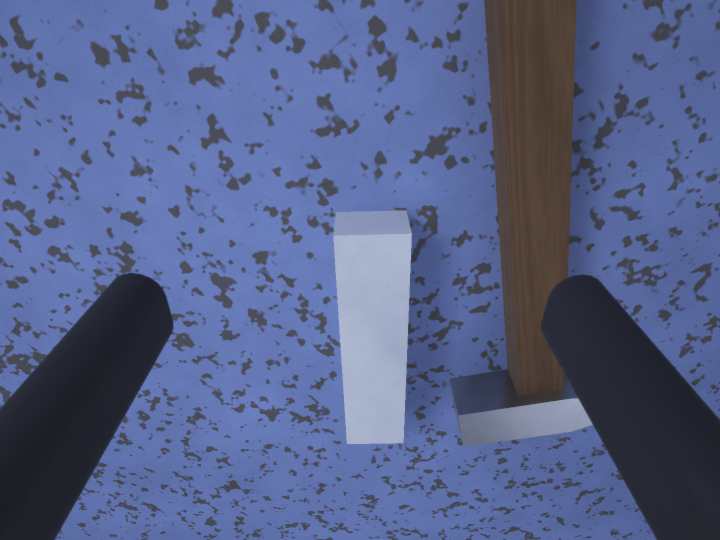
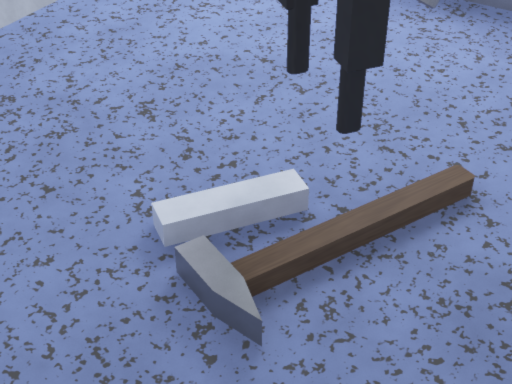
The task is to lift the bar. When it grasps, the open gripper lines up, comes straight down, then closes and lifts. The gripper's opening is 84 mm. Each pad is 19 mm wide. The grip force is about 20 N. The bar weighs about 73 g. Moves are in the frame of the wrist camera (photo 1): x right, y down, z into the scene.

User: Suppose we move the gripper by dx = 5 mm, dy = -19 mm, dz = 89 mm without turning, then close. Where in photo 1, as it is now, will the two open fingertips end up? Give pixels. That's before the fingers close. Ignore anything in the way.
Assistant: (272, 245) and (467, 245)

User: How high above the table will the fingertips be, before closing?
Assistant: 6 mm

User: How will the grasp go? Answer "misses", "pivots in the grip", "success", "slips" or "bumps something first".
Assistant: success

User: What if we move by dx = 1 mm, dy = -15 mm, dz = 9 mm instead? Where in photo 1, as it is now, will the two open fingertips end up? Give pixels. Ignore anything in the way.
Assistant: (192, 241) and (531, 242)

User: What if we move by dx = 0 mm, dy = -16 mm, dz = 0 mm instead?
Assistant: (171, 236) and (543, 238)
